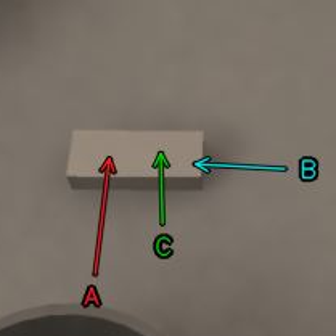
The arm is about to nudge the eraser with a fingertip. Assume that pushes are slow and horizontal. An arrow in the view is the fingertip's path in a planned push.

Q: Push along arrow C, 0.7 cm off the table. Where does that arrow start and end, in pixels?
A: From (162, 224) to (160, 153)

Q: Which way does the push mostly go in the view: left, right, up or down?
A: up

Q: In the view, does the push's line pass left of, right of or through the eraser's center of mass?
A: Right of it

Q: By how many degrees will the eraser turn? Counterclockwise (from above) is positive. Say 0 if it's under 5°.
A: 35
